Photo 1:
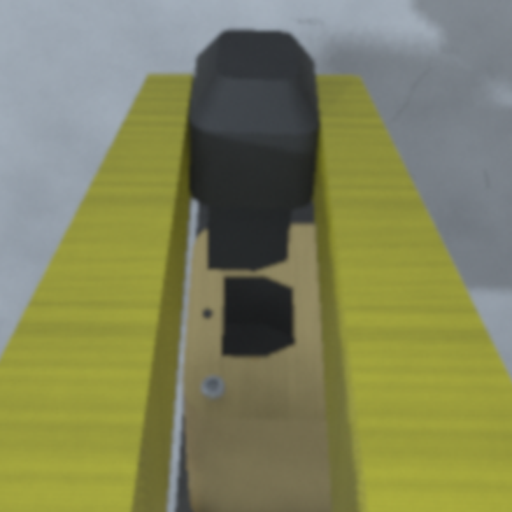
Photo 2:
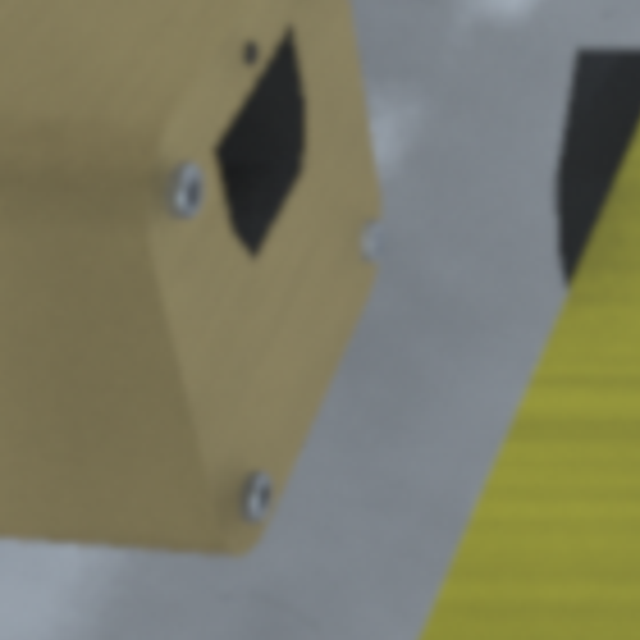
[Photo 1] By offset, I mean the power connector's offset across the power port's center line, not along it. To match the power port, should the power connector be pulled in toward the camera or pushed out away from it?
Pushed out
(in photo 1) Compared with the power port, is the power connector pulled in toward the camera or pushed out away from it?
Pulled in
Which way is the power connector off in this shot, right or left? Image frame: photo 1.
It's off to the left.
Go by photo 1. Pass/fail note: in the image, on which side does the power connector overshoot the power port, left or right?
Left
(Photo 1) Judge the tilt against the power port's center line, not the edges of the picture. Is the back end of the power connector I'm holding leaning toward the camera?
No.
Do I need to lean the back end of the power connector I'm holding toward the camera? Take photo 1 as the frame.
Yes.
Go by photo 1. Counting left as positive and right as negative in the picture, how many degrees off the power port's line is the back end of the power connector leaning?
-2°
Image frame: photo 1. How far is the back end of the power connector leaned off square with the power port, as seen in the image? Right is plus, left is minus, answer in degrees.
2°
